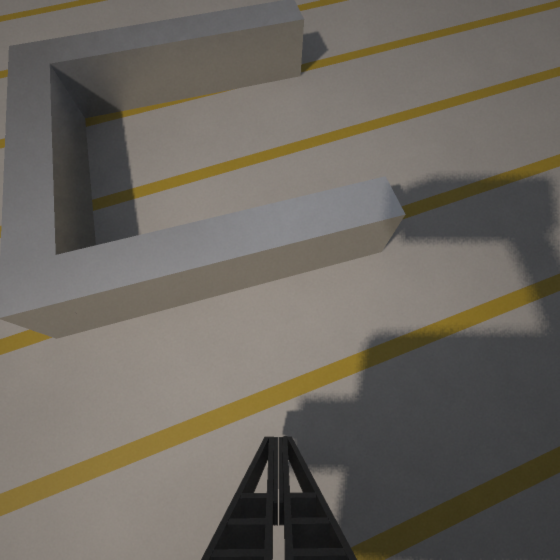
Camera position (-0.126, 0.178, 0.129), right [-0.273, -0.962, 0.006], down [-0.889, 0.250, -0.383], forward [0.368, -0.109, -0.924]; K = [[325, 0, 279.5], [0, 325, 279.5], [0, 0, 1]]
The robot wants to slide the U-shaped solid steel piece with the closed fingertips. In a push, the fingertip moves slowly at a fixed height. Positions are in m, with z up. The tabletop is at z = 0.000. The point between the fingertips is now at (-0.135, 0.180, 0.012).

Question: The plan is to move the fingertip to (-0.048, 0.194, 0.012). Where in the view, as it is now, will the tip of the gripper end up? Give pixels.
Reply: (188, 231)

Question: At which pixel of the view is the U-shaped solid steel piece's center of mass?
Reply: (155, 153)

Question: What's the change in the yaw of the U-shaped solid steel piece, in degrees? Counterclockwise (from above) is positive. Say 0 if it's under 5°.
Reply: 0
